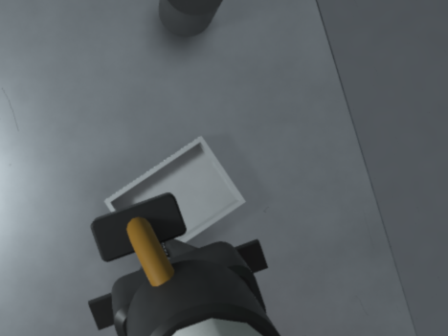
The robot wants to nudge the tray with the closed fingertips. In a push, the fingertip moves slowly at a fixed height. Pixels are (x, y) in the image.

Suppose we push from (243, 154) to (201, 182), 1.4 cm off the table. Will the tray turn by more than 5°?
No.

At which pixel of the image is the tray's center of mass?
(173, 200)

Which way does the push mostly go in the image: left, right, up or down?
left
